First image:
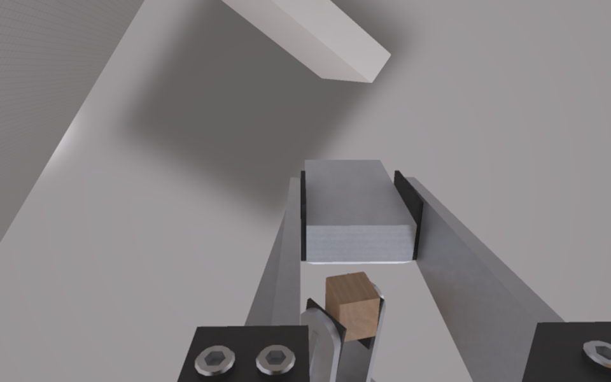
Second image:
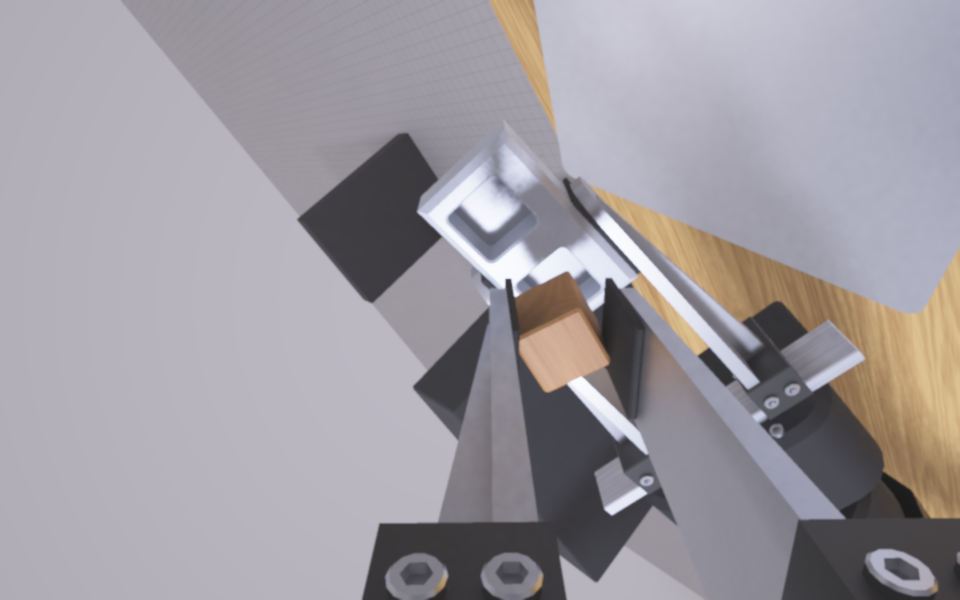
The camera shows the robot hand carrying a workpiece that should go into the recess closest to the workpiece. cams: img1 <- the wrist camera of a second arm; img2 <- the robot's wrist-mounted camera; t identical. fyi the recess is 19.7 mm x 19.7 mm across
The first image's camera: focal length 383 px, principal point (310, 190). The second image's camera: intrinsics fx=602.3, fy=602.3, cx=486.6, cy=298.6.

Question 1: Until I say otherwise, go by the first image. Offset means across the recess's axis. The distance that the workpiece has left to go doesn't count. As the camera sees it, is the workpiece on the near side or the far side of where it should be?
the far side
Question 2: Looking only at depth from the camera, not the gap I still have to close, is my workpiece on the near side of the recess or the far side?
It's on the far side.
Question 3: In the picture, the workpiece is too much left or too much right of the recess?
Too much left
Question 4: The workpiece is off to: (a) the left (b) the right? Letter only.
a
